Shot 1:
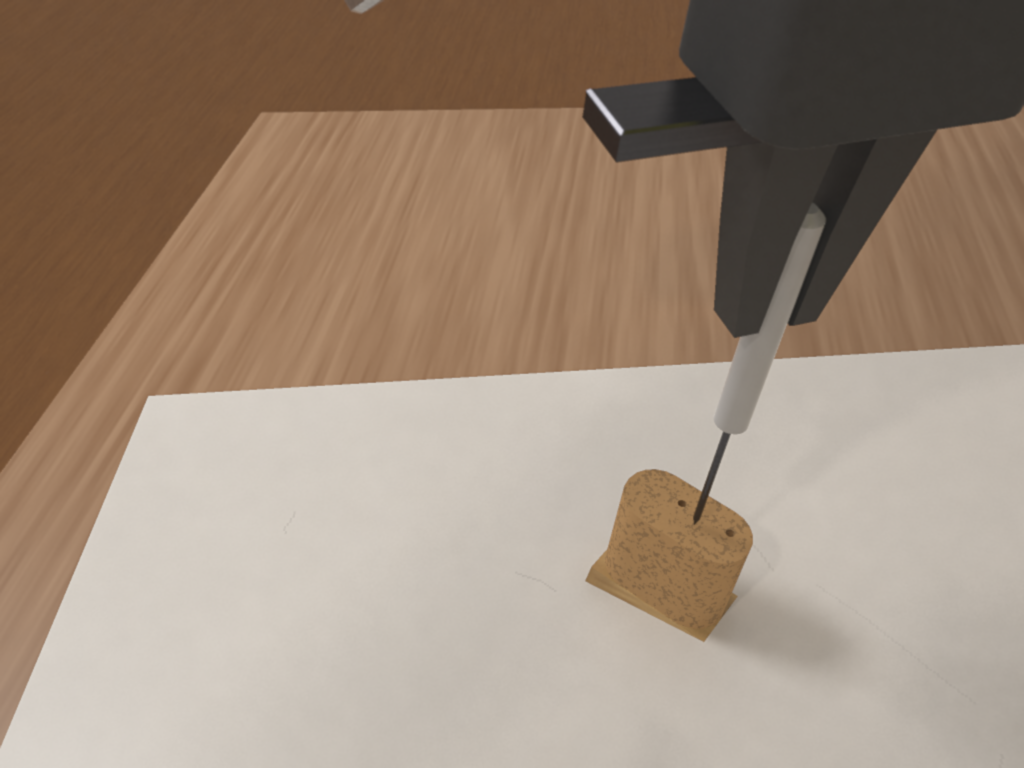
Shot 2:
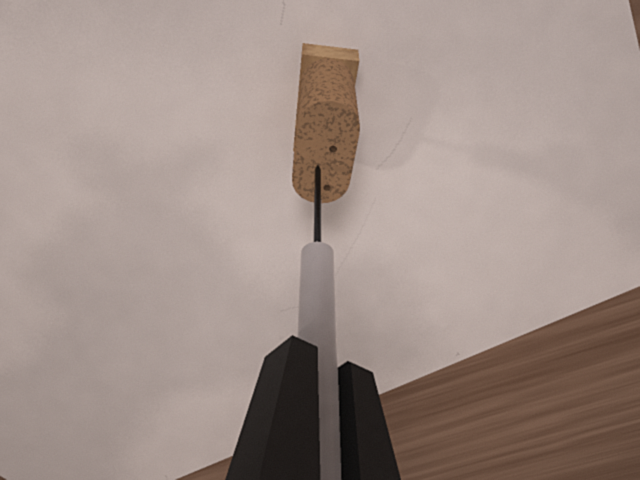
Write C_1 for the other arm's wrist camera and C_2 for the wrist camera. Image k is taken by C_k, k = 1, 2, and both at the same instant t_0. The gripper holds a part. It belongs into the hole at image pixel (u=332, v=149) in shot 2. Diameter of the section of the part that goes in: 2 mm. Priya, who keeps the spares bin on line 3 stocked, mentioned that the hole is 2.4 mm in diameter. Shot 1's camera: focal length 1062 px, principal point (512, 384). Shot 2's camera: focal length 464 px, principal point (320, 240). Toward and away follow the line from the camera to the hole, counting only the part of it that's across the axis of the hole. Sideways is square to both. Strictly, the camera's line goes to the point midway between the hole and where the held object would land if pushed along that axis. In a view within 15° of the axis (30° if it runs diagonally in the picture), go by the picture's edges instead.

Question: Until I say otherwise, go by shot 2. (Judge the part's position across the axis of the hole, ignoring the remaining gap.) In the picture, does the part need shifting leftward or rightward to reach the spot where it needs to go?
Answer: It needs shifting rightward.
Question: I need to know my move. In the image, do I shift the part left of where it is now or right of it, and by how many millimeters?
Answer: Right of it, 4.7 mm
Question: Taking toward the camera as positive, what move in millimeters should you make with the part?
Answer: 5.4 mm
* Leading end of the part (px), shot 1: (694, 524)
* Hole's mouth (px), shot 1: (682, 503)
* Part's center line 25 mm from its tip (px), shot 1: (716, 461)
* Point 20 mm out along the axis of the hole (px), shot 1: (698, 453)
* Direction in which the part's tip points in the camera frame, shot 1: [-0.09, 0.70, 0.71]
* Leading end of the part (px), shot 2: (317, 164)
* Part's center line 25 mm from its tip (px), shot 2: (317, 216)
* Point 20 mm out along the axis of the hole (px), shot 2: (334, 188)
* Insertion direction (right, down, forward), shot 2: [0.00, -0.68, 0.74]
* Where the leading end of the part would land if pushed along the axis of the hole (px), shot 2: (317, 164)
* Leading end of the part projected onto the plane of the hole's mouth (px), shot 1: (694, 524)
